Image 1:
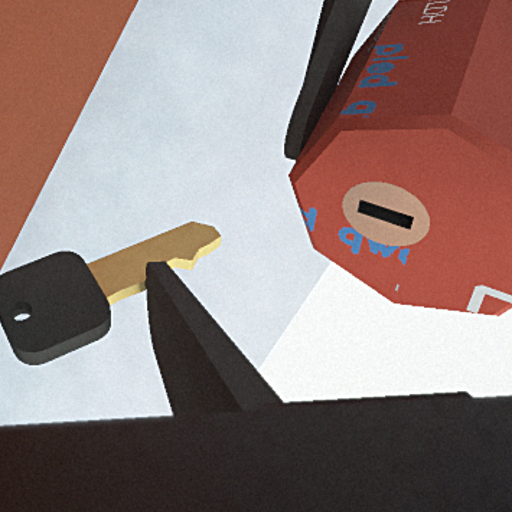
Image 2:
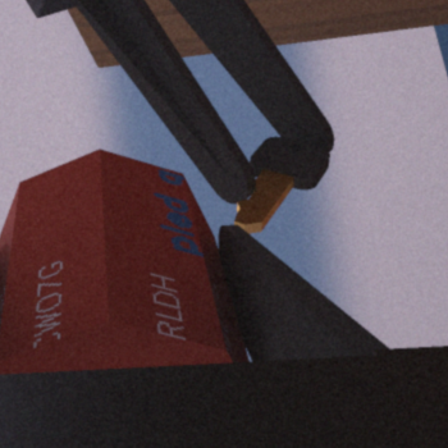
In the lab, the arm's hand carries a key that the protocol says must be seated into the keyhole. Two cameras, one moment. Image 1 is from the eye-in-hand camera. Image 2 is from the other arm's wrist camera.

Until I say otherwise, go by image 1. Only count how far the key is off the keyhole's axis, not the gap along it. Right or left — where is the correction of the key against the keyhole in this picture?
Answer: Right

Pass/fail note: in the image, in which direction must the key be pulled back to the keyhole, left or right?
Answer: Right

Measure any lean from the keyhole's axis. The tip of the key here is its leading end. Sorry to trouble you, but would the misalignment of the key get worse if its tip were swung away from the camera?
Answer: No

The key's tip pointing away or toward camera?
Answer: toward

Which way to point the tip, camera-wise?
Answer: Away from the camera.

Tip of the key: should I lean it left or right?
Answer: Left.

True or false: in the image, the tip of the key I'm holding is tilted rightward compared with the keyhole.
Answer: True

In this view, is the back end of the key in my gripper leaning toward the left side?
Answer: Yes

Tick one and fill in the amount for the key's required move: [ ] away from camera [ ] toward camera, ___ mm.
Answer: Toward camera, 13.2 mm

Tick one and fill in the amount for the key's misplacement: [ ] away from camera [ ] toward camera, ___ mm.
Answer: Away from camera, 13.2 mm
